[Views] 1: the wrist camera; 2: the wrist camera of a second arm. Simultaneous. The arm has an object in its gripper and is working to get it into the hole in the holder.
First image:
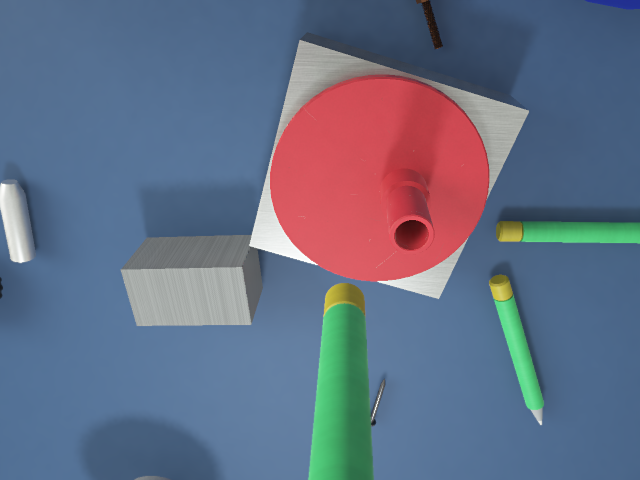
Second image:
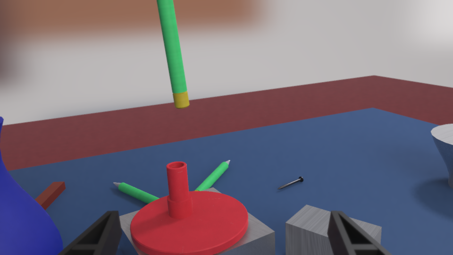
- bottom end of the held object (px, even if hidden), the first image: (344, 298)
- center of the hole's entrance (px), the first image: (411, 235)
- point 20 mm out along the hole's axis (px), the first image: (417, 264)
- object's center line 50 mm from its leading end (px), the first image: (341, 445)
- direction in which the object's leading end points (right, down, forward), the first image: [0.06, -0.39, 0.92]
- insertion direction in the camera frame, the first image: [0.07, -0.46, 0.88]
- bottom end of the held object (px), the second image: (182, 106)
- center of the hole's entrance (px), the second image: (176, 165)
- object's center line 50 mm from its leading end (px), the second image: (170, 33)
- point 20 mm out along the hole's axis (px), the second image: (173, 140)
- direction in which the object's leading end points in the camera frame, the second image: [0.12, 0.94, 0.32]
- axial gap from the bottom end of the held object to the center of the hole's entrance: 51.0 mm
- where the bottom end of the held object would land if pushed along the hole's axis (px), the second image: (188, 174)
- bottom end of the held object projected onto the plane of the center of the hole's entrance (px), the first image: (349, 215)
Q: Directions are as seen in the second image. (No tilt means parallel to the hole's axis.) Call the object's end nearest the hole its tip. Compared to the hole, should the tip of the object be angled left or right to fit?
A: Left.
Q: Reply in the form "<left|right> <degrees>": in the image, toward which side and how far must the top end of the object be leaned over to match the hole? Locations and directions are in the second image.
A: right 4
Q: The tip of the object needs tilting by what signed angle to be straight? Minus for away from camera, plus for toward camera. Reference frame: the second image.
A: +2°
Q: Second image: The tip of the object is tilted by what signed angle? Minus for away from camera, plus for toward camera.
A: -2°
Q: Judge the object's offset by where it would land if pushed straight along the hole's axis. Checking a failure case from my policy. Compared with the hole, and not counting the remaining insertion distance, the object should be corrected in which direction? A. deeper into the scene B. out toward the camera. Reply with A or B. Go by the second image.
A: A
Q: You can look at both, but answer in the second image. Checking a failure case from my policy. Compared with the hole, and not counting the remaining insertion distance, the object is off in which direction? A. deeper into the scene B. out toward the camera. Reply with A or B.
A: B
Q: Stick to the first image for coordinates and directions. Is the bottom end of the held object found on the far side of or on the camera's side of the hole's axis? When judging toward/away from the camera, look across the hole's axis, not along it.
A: camera's side
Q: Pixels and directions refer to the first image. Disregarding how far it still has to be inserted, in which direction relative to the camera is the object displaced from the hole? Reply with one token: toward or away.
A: toward
